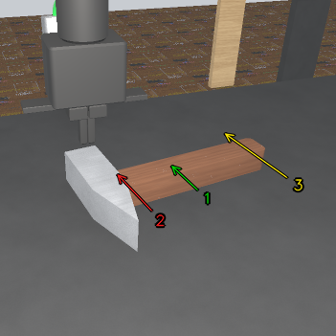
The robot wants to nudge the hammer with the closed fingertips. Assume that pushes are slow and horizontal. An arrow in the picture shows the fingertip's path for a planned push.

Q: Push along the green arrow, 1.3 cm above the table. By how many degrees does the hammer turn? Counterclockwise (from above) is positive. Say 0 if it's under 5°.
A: 23
